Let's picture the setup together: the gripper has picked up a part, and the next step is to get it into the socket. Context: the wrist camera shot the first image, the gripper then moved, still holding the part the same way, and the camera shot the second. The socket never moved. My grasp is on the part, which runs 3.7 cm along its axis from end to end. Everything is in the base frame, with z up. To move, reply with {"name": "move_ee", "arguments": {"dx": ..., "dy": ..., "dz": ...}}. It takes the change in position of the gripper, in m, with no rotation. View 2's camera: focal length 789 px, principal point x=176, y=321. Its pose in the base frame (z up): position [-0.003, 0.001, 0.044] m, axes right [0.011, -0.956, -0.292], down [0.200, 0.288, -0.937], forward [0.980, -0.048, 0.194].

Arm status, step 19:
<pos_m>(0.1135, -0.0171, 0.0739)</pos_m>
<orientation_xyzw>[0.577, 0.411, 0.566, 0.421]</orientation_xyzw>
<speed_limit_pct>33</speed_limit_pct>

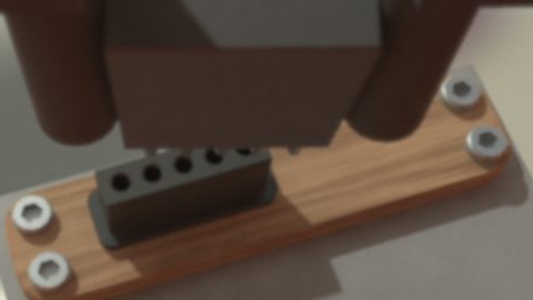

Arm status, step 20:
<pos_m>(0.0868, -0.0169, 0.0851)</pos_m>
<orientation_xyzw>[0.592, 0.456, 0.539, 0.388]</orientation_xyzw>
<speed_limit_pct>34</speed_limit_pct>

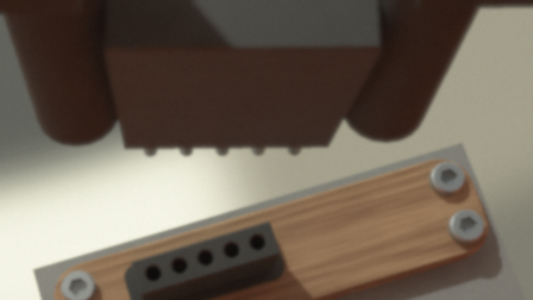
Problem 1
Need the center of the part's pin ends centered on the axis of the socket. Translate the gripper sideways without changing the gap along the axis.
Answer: {"name": "move_ee", "arguments": {"dx": 0.0000, "dy": 0.0027, "dz": -0.0046}}

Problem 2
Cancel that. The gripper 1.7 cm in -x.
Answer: {"name": "move_ee", "arguments": {"dx": -0.0170, "dy": 0.0000, "dz": 0.0000}}

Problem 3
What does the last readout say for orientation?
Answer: [0.592, 0.456, 0.539, 0.388]
